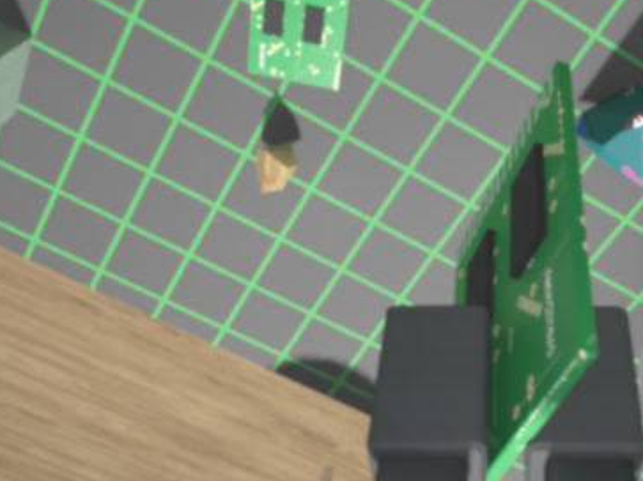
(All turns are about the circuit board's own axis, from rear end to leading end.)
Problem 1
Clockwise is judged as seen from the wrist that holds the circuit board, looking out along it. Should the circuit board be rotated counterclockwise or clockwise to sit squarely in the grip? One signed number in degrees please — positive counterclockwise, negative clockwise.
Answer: +22
